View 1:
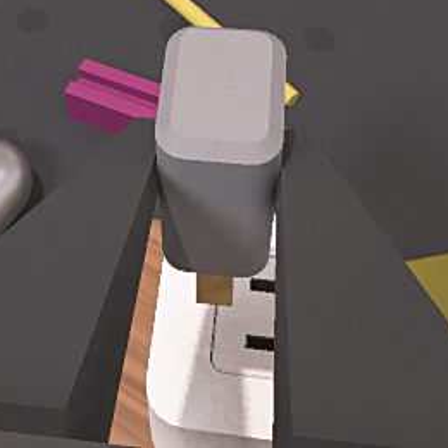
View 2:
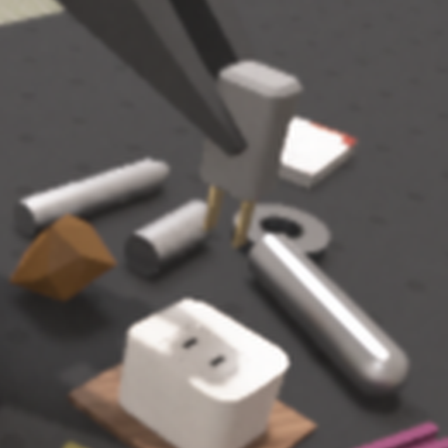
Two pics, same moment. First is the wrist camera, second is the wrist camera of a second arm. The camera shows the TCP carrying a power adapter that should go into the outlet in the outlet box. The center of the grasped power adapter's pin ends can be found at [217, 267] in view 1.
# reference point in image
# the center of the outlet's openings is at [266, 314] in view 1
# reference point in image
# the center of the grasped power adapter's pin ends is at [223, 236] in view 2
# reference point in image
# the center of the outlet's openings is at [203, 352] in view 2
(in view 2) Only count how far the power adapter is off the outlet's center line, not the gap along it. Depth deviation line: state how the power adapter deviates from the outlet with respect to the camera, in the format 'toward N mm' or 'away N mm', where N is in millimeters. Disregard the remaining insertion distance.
away 13.4 mm
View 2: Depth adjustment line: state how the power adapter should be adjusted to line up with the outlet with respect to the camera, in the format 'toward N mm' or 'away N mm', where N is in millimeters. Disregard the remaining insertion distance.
toward 13.4 mm
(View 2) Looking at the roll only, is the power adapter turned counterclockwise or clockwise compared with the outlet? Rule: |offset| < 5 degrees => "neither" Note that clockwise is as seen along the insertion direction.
neither
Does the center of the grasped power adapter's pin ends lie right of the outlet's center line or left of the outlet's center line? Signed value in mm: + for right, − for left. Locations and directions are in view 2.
-2.6
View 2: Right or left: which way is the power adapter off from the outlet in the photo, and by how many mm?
Left, 2.6 mm
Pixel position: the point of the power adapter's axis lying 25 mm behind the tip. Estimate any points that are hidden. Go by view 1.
[219, 198]
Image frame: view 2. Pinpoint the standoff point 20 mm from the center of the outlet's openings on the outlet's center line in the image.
[215, 305]
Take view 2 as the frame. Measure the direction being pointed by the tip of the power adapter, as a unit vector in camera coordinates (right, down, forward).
[-0.10, 0.79, 0.60]
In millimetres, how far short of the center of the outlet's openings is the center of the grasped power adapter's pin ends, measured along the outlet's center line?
39.1 mm
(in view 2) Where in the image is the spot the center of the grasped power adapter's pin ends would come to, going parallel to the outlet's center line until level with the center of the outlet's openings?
[201, 329]
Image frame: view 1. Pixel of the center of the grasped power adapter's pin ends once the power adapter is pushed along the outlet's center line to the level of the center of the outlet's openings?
[214, 350]
